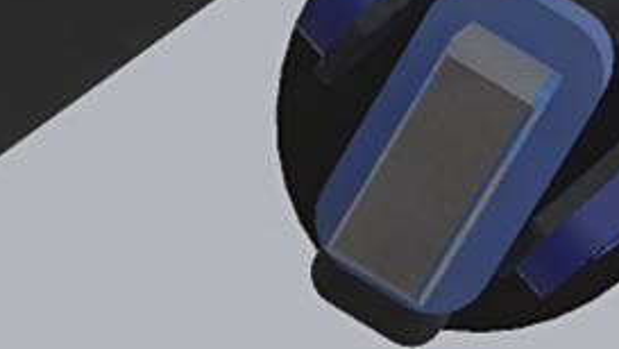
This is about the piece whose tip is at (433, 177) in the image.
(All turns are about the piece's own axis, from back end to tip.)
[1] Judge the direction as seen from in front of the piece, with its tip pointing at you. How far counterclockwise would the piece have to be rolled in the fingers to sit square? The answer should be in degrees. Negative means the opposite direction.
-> -16
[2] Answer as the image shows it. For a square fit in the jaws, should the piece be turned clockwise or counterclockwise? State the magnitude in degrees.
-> clockwise, 16°
